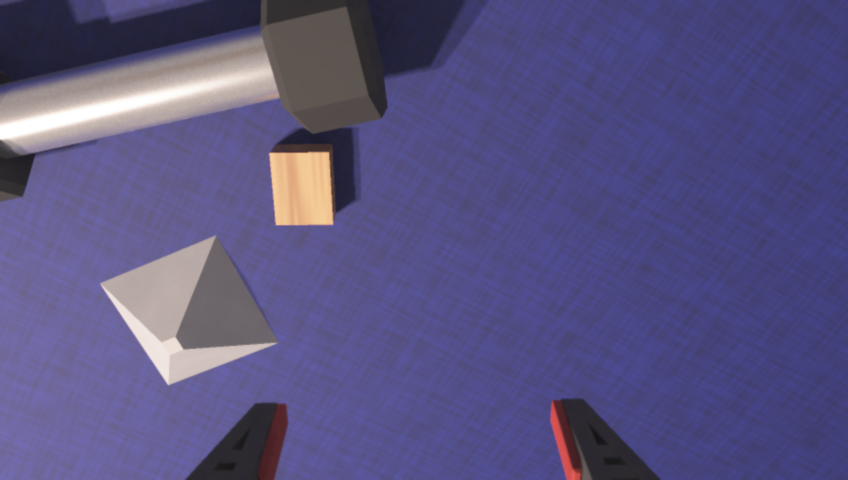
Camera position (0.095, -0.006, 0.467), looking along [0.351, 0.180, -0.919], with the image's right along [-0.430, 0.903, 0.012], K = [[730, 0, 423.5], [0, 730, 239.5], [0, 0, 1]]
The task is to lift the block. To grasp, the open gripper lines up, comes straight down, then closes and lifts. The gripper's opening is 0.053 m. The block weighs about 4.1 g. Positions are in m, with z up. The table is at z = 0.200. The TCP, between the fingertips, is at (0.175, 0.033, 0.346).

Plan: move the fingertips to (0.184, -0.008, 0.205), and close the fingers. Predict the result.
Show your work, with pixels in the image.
Open fingertips: (235, 160) and (377, 159)
Their height above the table: 0.005 m
Way in: clear.
The fingers overlap it by 0.007 m from their tips.
Width at the pads: 0.021 m
Once gripped, the pads press on it head-on.
Weight: about 4.1 g
Center of mass: (304, 184), 0.009 m horizontally from the middle of where it's gripped
The pads can hold that.
Answer: It's held firmly, and lifts cleanly.

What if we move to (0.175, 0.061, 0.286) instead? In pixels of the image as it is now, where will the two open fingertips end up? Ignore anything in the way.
(415, 318) and (602, 315)

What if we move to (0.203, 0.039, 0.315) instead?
(291, 428) and (498, 425)

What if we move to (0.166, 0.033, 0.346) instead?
(304, 378) and (573, 375)
